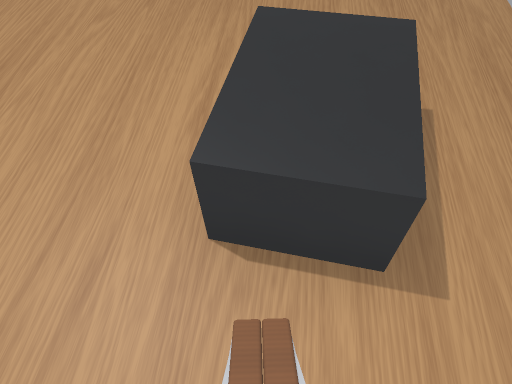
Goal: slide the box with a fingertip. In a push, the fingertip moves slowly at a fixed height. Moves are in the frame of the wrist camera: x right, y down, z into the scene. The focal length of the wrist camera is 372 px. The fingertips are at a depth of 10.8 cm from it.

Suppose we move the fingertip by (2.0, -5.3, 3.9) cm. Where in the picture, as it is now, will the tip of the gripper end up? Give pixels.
(312, 168)

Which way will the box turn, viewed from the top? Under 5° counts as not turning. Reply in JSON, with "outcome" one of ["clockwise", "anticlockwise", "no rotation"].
{"outcome": "no rotation"}

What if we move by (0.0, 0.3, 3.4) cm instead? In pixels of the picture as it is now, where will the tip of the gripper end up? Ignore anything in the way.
(260, 314)
